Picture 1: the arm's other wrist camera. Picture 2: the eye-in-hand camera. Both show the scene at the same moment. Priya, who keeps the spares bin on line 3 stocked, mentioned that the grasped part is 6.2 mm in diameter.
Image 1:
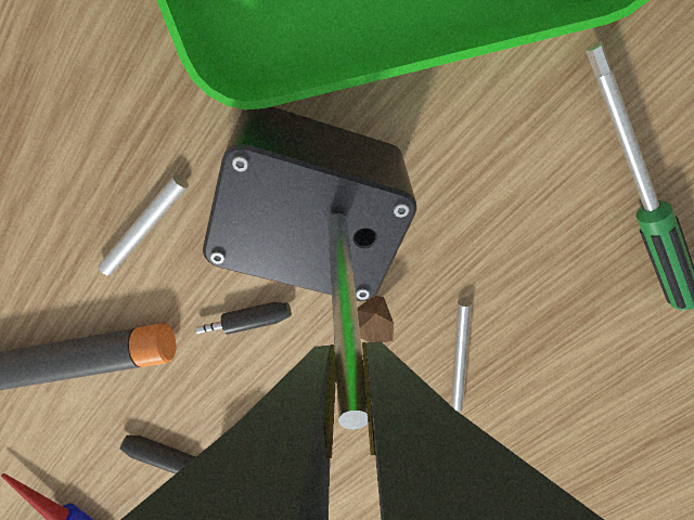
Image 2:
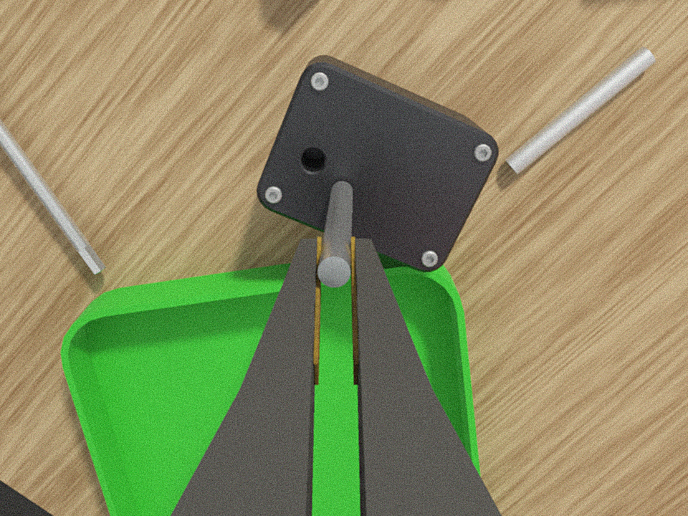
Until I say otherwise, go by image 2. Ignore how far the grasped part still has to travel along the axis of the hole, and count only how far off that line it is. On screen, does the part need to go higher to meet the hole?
Yes

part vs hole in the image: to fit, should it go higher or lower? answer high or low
high

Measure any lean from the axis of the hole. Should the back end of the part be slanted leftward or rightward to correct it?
It should be slanted rightward.

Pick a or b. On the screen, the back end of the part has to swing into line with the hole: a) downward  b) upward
a

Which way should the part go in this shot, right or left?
It should go left.

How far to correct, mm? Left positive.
8.4 mm
